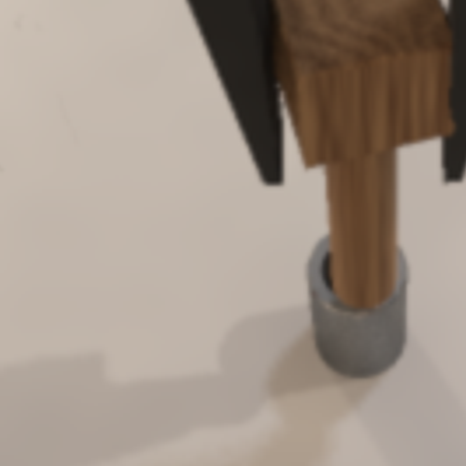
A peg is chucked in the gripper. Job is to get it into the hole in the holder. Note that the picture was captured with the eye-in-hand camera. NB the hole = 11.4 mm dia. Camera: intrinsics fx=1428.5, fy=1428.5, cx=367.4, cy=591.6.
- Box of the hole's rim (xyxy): [321, 237, 392, 301]
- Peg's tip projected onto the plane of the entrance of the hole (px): (365, 306)

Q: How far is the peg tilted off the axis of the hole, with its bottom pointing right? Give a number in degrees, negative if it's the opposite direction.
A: -0.4
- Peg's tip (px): (364, 280)

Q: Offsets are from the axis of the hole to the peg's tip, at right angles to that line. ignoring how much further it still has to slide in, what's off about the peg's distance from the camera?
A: it's too close

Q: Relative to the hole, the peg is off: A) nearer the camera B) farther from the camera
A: A
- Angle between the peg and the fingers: 4.0°

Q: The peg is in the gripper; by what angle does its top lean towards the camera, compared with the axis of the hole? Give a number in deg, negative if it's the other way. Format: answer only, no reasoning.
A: -4.5

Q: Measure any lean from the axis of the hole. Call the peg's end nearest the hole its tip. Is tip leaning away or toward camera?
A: toward
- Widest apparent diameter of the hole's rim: 72 px
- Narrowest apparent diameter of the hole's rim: 64 px
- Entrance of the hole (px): (356, 269)
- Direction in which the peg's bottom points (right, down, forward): [0.01, 0.34, 0.94]
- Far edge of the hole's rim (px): (355, 236)
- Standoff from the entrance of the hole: 8 mm
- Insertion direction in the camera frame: [0.02, 0.27, 0.96]
